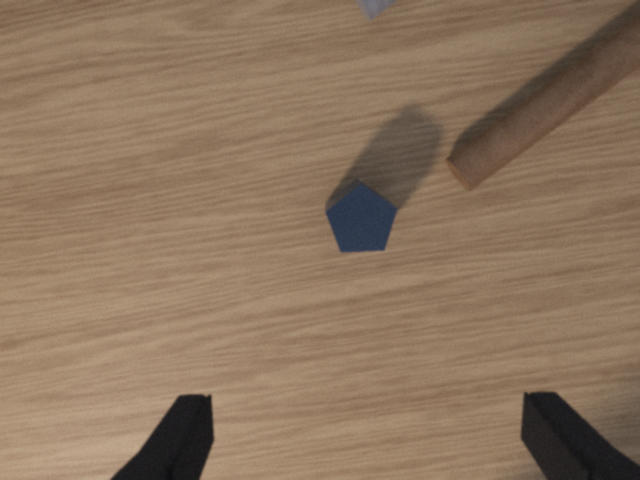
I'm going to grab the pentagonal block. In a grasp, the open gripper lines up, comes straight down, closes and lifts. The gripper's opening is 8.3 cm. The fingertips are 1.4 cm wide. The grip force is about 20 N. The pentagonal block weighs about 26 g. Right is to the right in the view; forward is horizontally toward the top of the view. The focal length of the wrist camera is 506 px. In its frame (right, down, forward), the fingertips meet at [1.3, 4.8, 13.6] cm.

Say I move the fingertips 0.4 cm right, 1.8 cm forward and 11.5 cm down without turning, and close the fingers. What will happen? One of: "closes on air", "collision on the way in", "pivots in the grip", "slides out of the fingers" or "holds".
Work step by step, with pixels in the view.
Open fingertips: [270, 256] and [441, 254]
Their height above the table: 4.1 cm
Way in: clear.
Between the pads: nothing. They close 0.7 cm short of it.
Answer: closes on air

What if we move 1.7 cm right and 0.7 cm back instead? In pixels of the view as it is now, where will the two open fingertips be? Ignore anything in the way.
[278, 440] and [584, 438]

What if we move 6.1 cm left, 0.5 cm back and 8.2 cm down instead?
[113, 323] and [305, 321]
